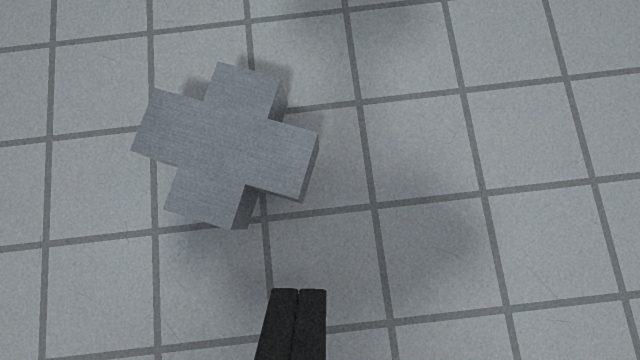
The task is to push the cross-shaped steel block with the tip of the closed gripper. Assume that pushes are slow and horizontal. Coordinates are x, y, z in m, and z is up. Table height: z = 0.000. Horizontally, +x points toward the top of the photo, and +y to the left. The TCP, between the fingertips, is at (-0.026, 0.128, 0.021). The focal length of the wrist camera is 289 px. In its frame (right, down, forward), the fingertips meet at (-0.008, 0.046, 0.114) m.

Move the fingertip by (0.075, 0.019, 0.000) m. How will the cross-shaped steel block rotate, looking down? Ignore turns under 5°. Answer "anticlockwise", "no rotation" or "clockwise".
anticlockwise
